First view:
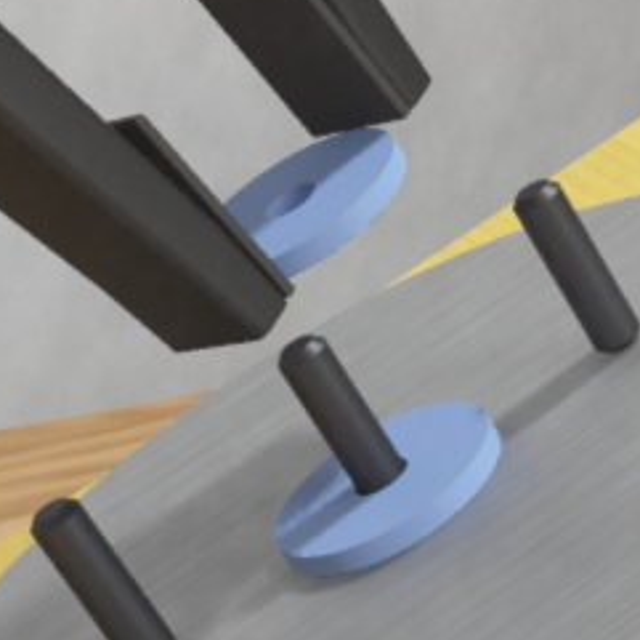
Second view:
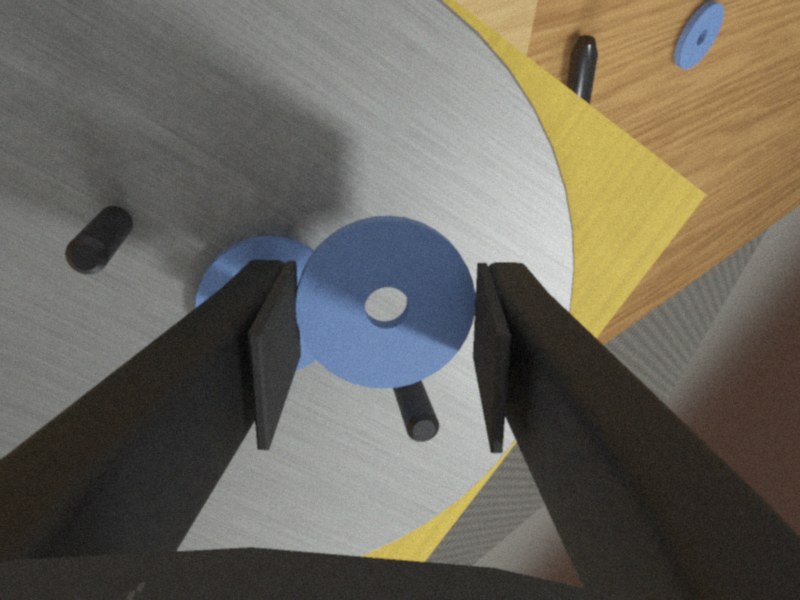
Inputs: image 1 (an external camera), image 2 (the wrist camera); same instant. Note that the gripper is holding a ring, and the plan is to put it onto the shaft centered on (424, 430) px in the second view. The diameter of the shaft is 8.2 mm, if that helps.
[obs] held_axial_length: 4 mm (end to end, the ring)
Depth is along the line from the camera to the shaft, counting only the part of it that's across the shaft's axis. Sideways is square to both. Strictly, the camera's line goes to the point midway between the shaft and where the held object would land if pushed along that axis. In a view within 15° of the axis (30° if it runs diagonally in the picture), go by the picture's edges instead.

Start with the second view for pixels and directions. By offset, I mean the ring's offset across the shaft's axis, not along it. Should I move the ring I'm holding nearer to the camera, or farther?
I should move it farther.
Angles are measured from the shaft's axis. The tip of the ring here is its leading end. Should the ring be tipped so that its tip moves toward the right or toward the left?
Its tip should move toward the left.
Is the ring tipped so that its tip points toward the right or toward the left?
Its tip points toward the right.
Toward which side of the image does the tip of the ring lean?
Right
